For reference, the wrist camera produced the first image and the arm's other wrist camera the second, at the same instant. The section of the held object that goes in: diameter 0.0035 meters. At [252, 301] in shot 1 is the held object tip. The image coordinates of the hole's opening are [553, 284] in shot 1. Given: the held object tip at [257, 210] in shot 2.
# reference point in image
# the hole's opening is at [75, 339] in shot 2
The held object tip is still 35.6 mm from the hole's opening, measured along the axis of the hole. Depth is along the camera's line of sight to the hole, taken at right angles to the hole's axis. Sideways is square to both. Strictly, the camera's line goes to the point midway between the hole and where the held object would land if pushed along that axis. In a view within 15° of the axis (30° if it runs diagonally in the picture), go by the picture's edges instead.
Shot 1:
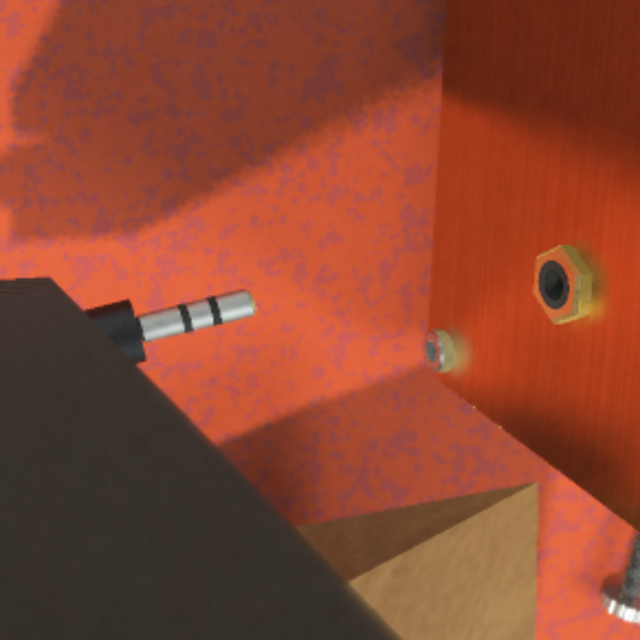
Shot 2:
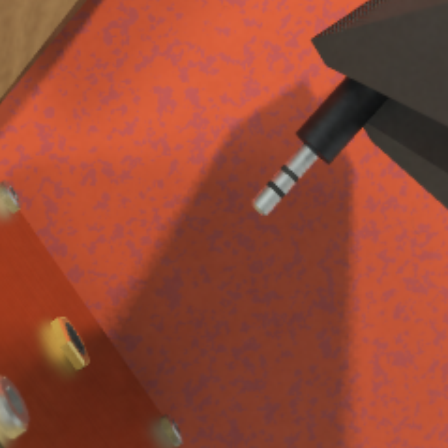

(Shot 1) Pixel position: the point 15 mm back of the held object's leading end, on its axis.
[129, 331]

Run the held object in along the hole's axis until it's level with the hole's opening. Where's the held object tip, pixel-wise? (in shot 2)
[75, 338]

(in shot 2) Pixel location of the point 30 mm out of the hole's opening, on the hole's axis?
[229, 230]

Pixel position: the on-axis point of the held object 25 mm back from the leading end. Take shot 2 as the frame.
[354, 101]

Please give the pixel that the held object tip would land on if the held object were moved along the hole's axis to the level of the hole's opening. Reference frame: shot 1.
[553, 285]

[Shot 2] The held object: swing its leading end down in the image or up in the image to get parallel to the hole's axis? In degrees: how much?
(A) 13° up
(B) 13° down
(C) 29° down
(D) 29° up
A

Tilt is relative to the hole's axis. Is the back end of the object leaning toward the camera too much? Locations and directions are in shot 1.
No
